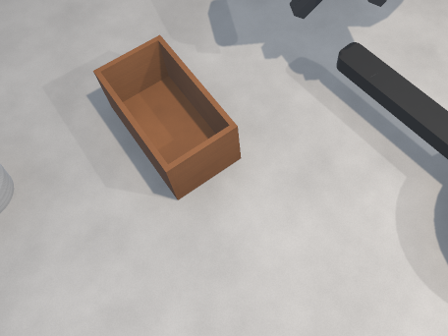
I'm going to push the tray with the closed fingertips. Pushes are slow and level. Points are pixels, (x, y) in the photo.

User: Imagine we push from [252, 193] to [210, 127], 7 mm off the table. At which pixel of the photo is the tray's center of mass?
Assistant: [169, 118]

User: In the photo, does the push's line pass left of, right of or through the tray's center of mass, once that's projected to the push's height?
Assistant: Right of it

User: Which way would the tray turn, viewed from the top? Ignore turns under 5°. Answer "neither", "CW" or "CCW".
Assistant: CCW
